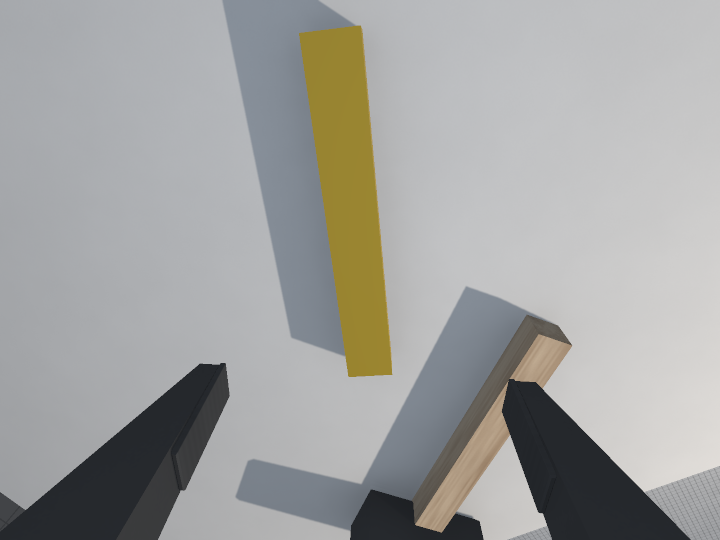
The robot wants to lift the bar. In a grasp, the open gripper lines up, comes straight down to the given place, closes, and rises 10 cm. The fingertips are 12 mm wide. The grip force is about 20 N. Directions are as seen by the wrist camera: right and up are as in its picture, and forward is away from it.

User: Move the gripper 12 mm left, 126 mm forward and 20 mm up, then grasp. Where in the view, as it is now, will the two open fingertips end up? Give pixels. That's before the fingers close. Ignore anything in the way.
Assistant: [273, 290] and [410, 297]

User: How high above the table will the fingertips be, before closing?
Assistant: 13 mm

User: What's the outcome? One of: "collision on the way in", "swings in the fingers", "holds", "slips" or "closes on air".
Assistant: holds
